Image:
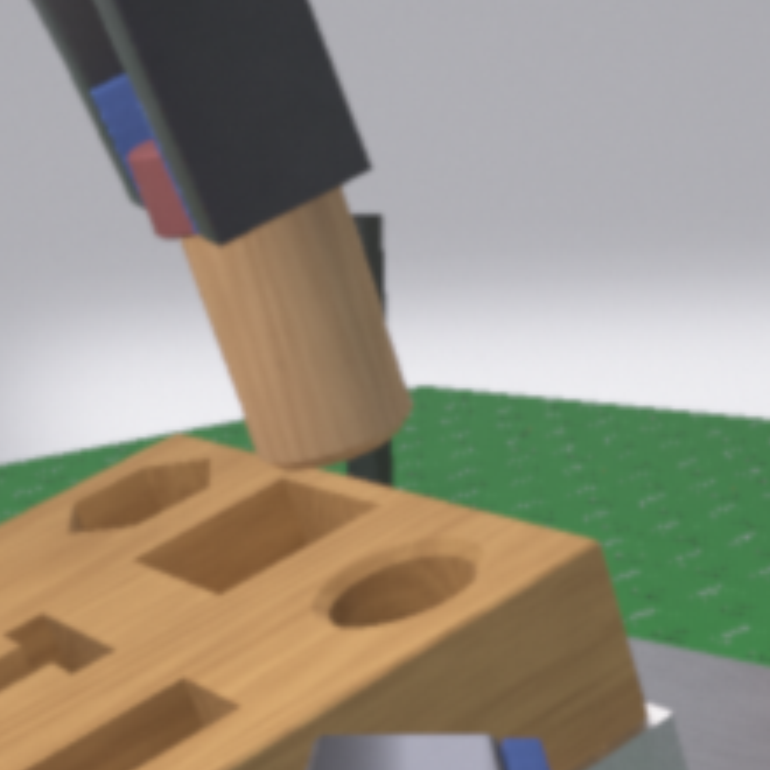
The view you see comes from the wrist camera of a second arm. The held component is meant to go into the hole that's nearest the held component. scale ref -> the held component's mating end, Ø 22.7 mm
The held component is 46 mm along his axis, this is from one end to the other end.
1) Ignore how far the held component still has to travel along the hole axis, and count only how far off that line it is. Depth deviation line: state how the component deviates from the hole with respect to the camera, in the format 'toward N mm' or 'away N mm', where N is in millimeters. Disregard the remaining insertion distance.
toward 8 mm
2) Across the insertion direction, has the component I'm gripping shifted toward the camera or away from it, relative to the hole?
It has shifted toward the camera.
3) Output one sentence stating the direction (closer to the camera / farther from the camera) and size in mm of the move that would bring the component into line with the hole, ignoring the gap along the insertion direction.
Move it 8 mm farther from the camera.
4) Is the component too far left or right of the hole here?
left
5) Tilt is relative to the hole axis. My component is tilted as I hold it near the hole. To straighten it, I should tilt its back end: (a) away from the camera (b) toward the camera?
b
